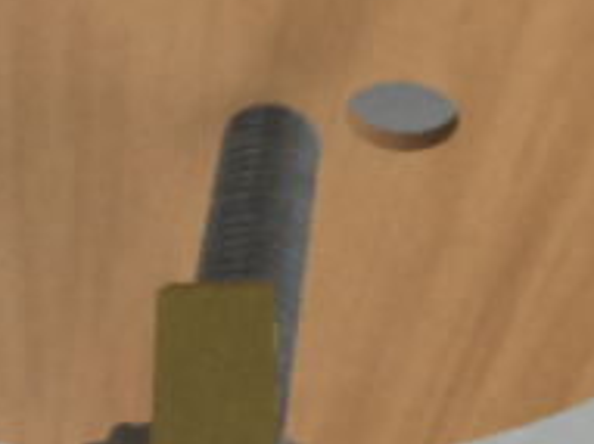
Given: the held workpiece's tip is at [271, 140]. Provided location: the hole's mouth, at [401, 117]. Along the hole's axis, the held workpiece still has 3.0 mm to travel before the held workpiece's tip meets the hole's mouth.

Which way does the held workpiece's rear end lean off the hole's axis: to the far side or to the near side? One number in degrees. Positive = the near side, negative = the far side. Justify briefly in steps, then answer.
Tip at [271, 140]
10 mm back along its center line: [258, 223]
If it were straight, that would be at [257, 246]
The difference has a component of 18.6 px to the near side
At about 7.3 px/mm, that's 18.6 / 7.3 = 2.5 mm
Its rear end leans asin(2.5 / 10) = 14° that way, so its tip points to the far side
Final answer: 14
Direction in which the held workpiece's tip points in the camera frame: [0.12, -0.66, 0.74]
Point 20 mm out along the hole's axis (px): [382, 335]
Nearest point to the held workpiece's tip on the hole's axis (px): [398, 147]
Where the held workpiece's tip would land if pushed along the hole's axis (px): [276, 110]
